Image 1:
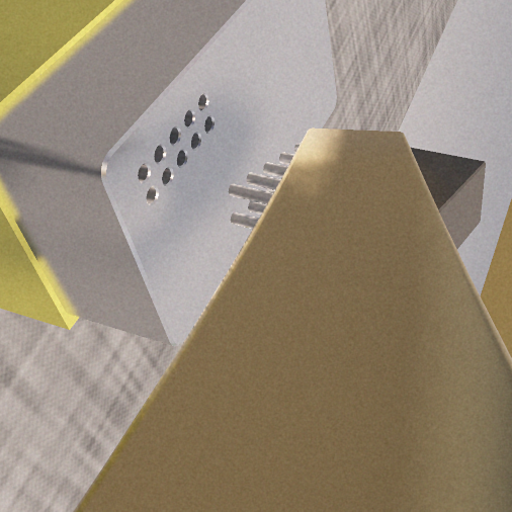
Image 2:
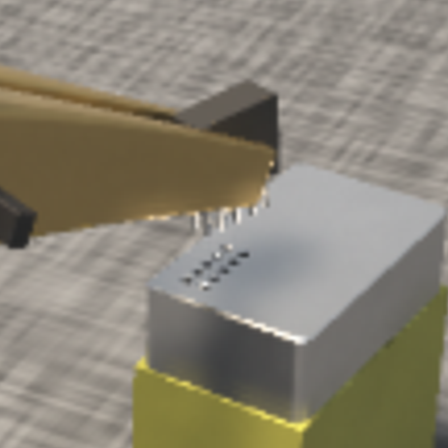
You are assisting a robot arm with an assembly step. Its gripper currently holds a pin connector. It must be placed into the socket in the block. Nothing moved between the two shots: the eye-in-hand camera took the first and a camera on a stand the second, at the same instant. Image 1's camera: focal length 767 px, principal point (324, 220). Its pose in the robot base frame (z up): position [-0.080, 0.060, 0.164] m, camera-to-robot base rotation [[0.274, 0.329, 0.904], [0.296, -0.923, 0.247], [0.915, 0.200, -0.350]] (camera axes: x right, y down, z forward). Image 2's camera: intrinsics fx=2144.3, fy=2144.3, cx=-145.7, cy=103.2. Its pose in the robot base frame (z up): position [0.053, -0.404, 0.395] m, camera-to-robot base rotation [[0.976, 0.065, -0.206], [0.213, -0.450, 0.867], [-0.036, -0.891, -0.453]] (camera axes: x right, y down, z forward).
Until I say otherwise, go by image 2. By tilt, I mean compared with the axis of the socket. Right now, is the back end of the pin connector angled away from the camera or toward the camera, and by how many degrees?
Toward the camera, 3 degrees
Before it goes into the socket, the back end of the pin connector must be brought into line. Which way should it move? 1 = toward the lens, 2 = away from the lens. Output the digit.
2
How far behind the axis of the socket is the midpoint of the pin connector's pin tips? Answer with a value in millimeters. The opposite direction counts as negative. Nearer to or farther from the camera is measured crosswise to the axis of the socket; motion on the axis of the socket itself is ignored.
-2
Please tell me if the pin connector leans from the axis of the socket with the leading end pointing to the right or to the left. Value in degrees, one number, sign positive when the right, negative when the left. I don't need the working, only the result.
5
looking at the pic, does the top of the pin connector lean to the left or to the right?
left
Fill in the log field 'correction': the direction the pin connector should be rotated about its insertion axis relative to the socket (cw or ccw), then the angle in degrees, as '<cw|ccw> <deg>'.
ccw 18
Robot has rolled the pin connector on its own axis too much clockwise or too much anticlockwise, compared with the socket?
clockwise
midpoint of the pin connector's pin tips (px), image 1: (267, 181)
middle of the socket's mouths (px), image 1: (178, 147)
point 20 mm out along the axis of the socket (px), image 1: (279, 167)
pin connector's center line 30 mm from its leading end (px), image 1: (429, 218)
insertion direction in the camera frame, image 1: [-0.92, -0.20, 0.35]
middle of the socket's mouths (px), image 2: (215, 266)
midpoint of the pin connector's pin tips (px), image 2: (230, 216)
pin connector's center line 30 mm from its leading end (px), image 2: (224, 118)
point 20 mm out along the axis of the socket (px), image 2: (218, 202)
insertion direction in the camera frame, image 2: [0.04, 0.89, 0.45]
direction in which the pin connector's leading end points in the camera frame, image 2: [0.13, 0.87, 0.48]
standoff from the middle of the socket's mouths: 17 mm
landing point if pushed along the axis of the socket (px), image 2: (227, 271)
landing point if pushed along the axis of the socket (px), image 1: (183, 164)
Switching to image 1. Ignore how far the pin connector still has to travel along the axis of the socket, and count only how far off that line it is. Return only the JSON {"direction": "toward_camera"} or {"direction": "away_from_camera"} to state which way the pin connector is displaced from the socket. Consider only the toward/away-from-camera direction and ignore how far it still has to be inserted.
{"direction": "away_from_camera"}
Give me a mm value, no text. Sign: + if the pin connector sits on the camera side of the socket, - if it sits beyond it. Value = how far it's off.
-3
